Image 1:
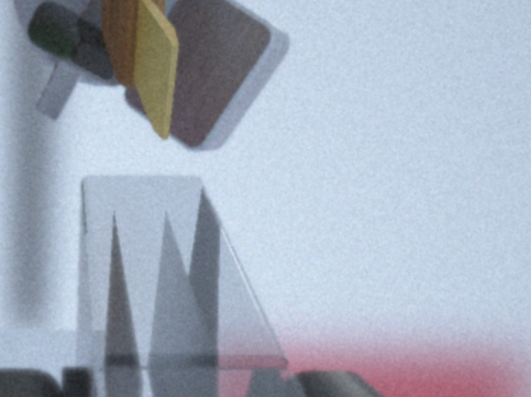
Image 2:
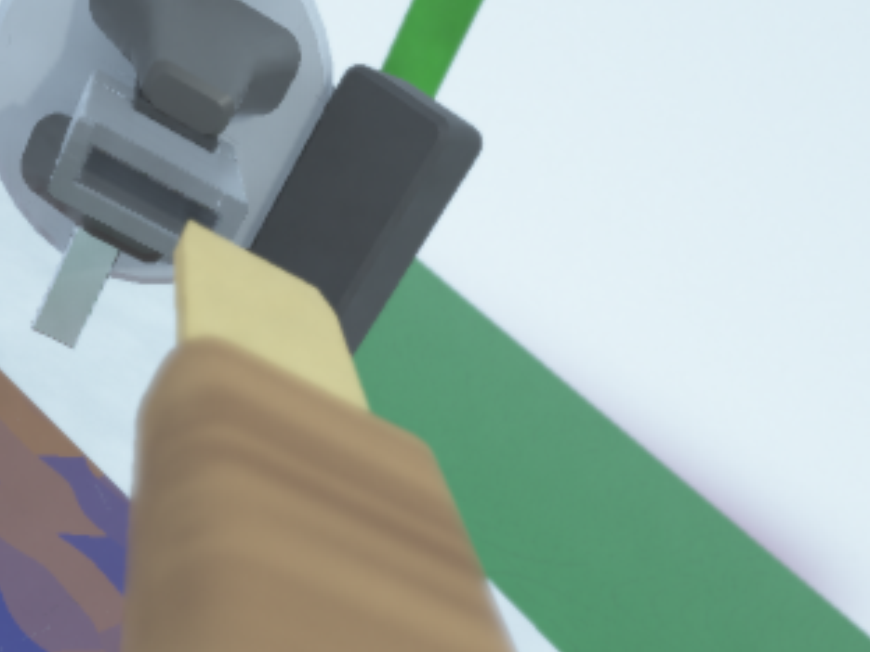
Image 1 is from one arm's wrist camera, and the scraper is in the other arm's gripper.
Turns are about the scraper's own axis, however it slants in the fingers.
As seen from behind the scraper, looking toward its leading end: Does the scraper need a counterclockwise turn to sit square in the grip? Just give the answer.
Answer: yes
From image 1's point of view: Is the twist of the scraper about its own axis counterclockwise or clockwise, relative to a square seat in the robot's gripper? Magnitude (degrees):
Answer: 27.7 degrees counterclockwise
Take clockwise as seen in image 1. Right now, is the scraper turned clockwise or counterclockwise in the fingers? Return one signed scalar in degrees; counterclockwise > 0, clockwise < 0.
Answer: 27.7
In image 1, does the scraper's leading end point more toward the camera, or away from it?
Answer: toward
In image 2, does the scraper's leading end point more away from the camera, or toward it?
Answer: away
